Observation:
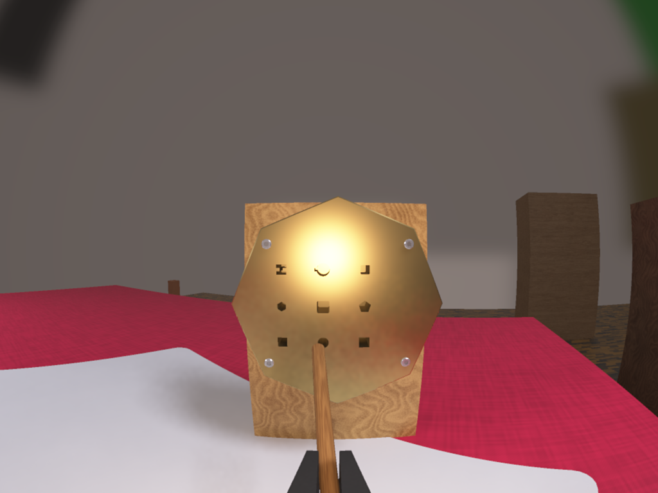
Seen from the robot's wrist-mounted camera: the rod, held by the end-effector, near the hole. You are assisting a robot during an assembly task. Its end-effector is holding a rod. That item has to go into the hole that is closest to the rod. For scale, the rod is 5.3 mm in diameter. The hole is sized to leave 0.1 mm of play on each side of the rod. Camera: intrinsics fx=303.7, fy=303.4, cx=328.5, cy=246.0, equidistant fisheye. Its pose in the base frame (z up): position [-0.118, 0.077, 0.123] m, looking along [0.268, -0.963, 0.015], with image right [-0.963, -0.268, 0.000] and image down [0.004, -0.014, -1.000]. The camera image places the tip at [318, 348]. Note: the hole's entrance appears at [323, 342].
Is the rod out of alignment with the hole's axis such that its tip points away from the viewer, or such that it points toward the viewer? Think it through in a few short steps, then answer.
If it were straight, the rod would be seen about 18° from end-on
It's seen about 39° from end-on
Its back end leans 39 - 18 = 21° away from the viewer, so its tip points toward the viewer
Answer: Toward

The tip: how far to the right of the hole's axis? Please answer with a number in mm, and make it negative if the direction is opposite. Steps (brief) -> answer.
Tip at [318, 348], hole at [323, 342]
Gap along the axis ≈ 24.8 mm
Pushed straight in, it lands at [319, 332]
Its miss has a component of 4.3 px to the left
Scale that way ≈ 2.01 px/mm
Offset = 4.3 / 2.01 = 2.1 mm
Answer: -2.1

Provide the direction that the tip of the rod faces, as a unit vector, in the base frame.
[0.32, -0.88, 0.36]

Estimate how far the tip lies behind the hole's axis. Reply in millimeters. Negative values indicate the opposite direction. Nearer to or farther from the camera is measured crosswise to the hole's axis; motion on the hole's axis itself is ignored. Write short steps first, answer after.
Tip at [318, 348], hole at [323, 342]
Gap along the axis ≈ 24.8 mm
Pushed straight in, it lands at [319, 332]
Its miss has a component of 9.9 px toward the viewer
Scale that way ≈ 1.89 px/mm
Offset = 9.9 / 1.89 = 5.2 mm
Answer: -5.2

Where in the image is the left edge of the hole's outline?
[317, 342]

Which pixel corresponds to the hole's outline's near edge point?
[323, 337]

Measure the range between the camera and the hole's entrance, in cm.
15.5 cm

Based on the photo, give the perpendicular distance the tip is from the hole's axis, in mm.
5.6
